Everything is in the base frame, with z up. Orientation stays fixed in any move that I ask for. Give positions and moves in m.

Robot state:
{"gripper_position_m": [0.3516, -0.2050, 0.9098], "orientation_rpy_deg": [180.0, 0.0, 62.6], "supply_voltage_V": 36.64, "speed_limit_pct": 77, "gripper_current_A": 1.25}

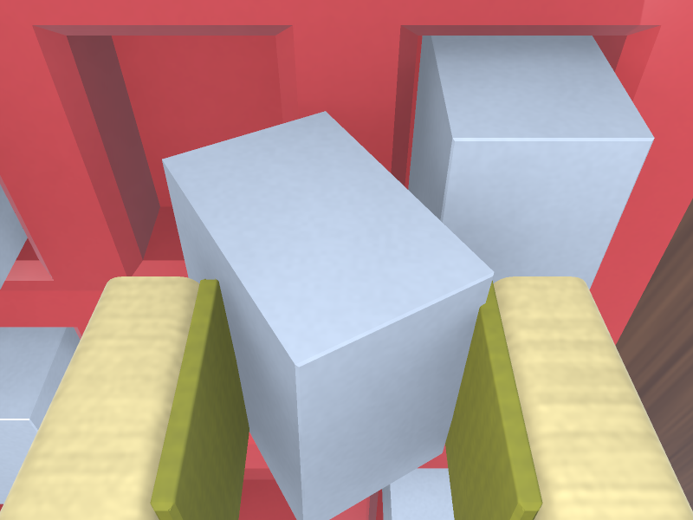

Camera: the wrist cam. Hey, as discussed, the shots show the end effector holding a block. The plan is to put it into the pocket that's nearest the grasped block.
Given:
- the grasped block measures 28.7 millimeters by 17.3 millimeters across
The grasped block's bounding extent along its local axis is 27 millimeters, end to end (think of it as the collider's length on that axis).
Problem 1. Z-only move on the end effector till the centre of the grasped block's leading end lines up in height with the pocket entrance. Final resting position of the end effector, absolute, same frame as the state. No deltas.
[0.3516, -0.2050, 0.9030]

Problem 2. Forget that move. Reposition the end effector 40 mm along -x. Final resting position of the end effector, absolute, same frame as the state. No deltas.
[0.3116, -0.2050, 0.9098]

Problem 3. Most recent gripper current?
1.25 A
